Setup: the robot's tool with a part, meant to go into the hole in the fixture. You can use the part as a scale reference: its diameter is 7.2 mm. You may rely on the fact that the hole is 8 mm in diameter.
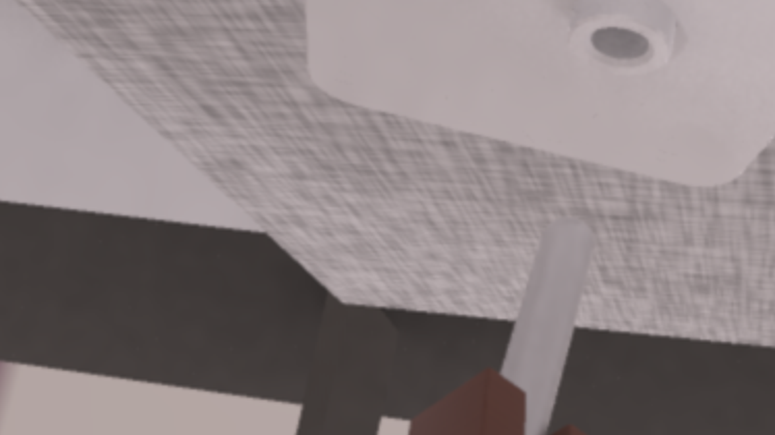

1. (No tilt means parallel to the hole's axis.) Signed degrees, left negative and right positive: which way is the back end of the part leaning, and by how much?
-4°
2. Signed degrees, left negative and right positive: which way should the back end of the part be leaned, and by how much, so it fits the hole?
+4°
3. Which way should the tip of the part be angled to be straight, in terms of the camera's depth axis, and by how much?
Toward the camera, 15°
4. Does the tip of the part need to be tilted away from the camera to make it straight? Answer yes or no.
no
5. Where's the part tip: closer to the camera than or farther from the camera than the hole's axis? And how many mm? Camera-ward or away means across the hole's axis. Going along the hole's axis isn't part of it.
Farther, 1.9 mm
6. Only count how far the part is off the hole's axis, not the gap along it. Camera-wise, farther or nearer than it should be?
Farther
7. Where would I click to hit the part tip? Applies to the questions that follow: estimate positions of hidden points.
(573, 223)
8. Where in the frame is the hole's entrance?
(618, 48)
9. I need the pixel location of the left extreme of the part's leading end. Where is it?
(561, 220)
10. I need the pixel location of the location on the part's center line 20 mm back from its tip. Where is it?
(537, 349)
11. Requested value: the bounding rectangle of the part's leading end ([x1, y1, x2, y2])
[561, 215, 585, 231]
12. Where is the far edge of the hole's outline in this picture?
(615, 63)
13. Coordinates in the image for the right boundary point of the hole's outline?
(647, 53)
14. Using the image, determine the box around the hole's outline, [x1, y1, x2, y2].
[589, 30, 648, 64]
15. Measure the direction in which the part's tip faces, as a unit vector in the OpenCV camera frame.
[0.23, -0.86, 0.46]
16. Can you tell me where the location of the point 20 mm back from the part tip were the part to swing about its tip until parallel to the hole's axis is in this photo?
(547, 368)
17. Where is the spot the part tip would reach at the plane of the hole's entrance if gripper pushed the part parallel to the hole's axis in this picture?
(603, 53)
